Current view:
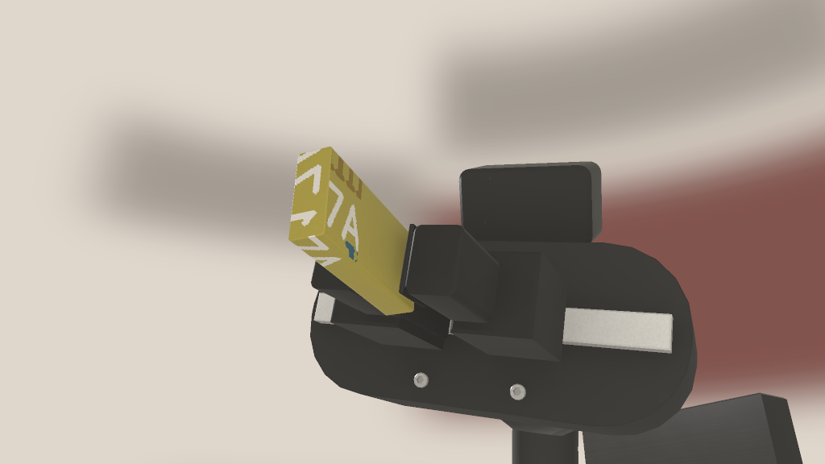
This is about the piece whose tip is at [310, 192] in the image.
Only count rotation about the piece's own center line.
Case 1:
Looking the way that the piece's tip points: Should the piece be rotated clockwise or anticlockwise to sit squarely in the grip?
anticlockwise
